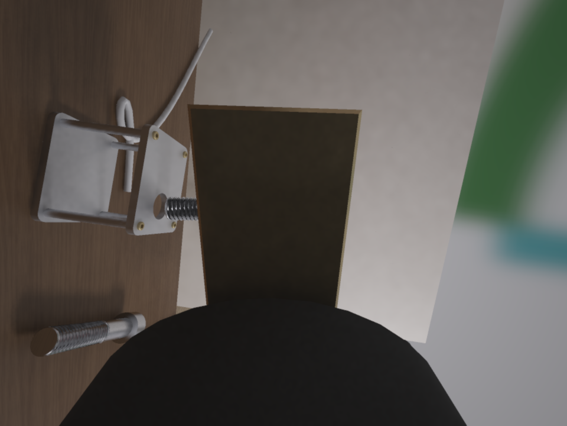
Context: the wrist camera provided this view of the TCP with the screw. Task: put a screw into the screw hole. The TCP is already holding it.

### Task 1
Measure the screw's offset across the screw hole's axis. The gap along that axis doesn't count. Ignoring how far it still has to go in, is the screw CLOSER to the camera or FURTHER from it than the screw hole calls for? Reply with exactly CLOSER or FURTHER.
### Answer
FURTHER
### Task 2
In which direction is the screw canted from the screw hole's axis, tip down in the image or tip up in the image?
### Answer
down
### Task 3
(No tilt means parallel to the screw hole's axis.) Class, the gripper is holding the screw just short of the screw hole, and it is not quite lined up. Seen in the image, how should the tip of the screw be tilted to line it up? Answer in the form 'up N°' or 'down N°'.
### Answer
up 7°
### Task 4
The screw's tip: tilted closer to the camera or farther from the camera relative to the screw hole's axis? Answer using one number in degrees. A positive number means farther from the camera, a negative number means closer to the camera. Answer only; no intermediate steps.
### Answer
-3
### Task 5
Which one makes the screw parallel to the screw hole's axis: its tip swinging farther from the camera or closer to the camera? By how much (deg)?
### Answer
farther, 3 deg
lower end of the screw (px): (169, 208)
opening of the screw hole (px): (160, 206)
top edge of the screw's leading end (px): (170, 197)
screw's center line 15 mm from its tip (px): (192, 209)
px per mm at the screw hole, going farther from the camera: 0.8
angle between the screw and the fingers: 91 deg
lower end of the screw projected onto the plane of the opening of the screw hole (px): (162, 207)
